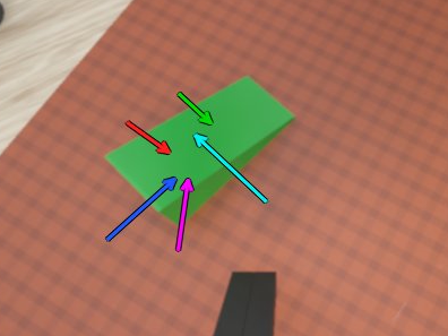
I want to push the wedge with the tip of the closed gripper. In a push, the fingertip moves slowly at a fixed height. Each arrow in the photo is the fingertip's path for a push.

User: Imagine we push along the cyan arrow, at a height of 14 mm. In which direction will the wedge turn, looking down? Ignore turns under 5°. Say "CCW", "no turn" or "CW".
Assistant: CCW
